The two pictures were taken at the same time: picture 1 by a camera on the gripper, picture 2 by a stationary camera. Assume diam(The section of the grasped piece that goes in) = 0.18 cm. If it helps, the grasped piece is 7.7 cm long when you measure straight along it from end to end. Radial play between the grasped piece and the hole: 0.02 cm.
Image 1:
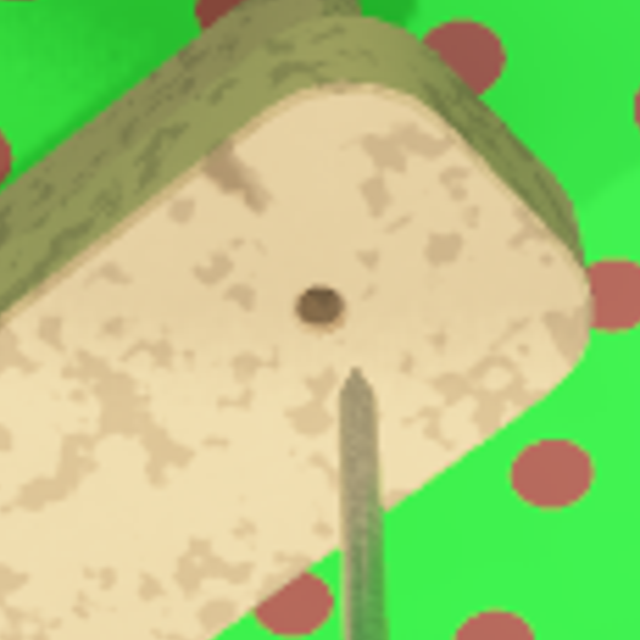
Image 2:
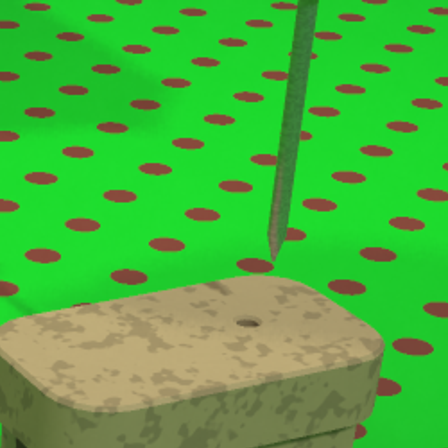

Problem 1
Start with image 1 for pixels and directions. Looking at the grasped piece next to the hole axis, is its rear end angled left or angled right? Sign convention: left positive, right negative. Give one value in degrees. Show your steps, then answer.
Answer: Tip at x=355, y=368
10 mm back along its center line: x=360, y=494
If it were straight, that would be at x=362, y=497
The difference has a component of 1.7 px left
At about 23.5 px/mm, that's 1.7 / 23.5 = 0.1 mm
Its rear end leans asin(0.1 / 10) = 1° that way, so its tip points right
Final answer: 1
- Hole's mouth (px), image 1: x=319, y=310
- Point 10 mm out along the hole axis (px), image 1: x=323, y=430
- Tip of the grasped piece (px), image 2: x=273, y=261
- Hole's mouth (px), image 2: x=247, y=321
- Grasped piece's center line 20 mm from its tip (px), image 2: x=300, y=58
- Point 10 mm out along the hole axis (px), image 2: x=260, y=226
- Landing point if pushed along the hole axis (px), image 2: x=264, y=319
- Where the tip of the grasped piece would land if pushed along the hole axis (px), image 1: x=351, y=295
